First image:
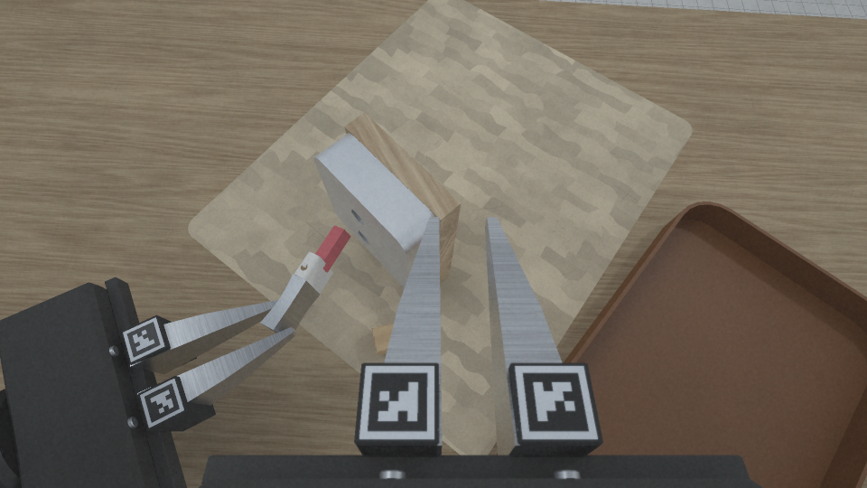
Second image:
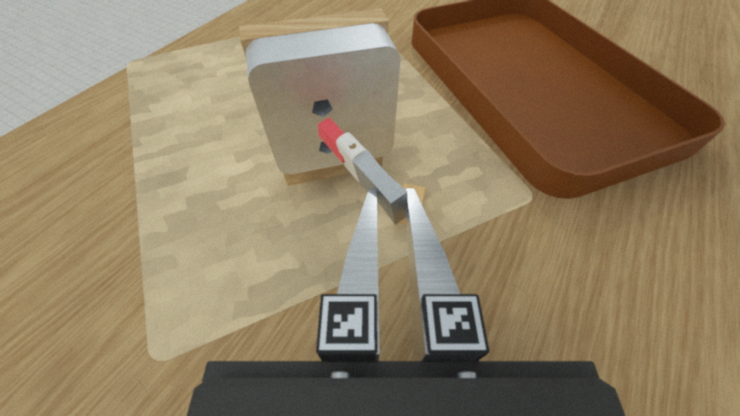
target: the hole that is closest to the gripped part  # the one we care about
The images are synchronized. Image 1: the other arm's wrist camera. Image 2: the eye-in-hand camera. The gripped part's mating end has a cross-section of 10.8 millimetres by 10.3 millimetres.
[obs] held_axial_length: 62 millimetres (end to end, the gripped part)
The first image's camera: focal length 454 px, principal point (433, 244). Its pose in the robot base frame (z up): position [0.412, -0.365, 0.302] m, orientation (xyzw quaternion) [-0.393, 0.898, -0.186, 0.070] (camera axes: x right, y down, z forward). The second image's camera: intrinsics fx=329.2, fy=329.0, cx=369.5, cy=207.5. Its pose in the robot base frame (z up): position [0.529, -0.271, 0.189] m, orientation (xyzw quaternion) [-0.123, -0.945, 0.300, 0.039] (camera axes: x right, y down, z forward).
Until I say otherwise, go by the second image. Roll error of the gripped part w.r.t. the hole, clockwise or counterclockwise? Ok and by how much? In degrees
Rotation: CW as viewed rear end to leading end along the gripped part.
Counterclockwise, 11 degrees
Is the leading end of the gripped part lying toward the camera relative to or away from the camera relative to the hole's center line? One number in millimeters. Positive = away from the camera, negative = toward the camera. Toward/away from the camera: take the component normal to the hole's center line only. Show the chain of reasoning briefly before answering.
The second image: leading end at (325, 126), hole at (322, 108)
The first image: leading end at (342, 231), hole at (357, 217)
Let g be the gap along the axis, d the offset away from the second image's camera, and s the offset to the right in the second image
s ≈ -0.8 mm
In the second image it looks 9.1 mm out along the axis: 0.61 g + 0.79 d = 9.1
In the first image it looks 11.2 mm out along the axis: 0.98 g + 0.16 d - 0.1 s = 11.2
Solving: g = 10.8 mm, d = 3.2 mm
Final answer: 3.2
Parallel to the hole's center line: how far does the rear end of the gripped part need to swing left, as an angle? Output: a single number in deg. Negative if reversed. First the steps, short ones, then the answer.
Leading end at (325, 126)
50 mm back along its center line: (384, 190)
If it were straight, that would be at (347, 204)
The difference has a component of 39.4 px right
At about 2.34 px/mm, that's 39.4 / 2.34 = 16.8 mm
Its rear end leans asin(16.8 / 50) = 20° that way, so its leading end points left
Final answer: 20
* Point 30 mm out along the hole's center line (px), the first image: (312, 251)
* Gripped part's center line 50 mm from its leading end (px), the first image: (289, 311)
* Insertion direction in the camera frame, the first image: [0.73, -0.62, 0.28]
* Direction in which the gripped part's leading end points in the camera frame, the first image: [0.46, -0.82, 0.36]
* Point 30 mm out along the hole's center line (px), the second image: (333, 148)
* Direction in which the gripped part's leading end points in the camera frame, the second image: [-0.57, -0.67, 0.47]
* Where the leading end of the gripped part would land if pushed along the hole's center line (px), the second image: (322, 113)
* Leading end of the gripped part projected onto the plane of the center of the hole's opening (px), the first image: (357, 219)
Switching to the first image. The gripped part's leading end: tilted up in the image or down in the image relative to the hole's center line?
Up
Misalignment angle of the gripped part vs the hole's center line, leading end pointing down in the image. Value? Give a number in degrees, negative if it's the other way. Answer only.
-18
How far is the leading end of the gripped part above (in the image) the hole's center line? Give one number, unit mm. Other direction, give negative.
-0.9
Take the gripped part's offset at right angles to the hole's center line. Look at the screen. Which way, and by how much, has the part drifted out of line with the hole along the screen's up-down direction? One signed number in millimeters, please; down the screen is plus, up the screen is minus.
+0.9 mm
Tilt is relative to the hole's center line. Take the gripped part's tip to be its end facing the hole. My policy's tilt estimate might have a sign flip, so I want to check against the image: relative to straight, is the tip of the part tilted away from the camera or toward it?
The tip is tilted away from the camera.
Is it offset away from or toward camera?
Away
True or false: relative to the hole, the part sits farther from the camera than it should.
True
